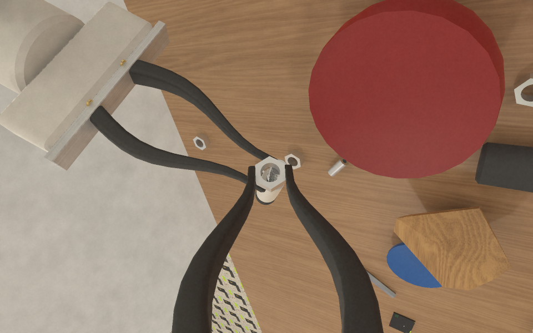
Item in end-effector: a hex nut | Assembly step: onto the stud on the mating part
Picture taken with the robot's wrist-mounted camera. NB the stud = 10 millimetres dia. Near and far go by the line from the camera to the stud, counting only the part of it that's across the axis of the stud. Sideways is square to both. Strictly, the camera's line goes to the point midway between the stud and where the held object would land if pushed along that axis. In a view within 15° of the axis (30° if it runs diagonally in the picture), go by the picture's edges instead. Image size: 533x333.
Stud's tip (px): (279,166)
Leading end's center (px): (270,176)
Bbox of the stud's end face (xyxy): [271, 159, 287, 174]
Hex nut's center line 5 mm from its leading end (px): (270,174)
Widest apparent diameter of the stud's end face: 17 px
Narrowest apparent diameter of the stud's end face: 15 px
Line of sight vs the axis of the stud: 20°
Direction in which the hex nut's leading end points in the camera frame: [0.02, 0.28, 0.96]
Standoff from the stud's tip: 1.4 mm
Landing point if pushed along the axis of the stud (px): (270,177)
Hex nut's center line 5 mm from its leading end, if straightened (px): (271,173)
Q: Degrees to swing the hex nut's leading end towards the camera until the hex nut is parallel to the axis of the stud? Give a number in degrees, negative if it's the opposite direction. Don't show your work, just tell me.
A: +5
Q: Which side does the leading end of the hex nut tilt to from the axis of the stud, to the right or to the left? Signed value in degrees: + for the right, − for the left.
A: +6
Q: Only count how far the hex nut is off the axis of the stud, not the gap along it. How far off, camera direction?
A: 8.0 mm too close to the camera.
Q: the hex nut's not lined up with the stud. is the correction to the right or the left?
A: to the right
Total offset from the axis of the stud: 8.3 mm
